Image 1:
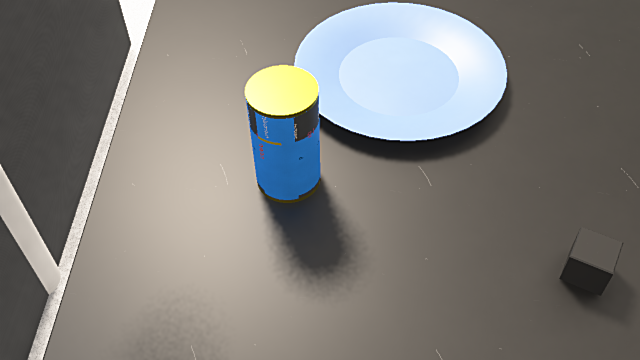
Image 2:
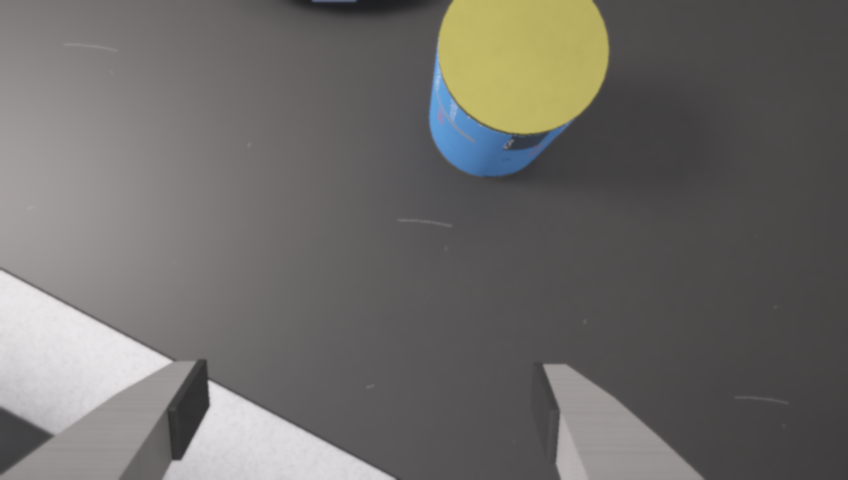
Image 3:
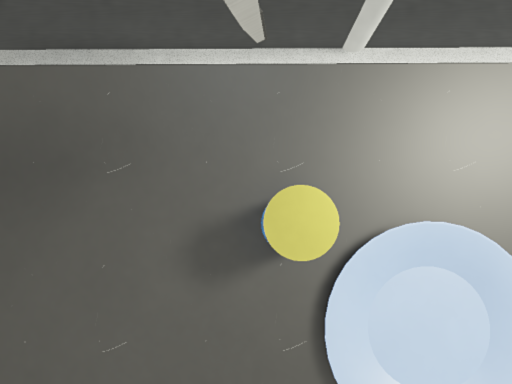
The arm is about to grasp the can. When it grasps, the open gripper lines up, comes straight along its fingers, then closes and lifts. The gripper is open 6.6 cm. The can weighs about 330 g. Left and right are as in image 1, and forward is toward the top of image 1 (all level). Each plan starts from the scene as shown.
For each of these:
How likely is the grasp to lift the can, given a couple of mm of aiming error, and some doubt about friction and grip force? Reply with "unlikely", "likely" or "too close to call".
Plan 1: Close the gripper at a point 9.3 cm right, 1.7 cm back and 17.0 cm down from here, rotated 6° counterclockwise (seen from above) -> unlikely
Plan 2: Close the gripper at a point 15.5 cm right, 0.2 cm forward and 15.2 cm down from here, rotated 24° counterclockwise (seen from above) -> unlikely
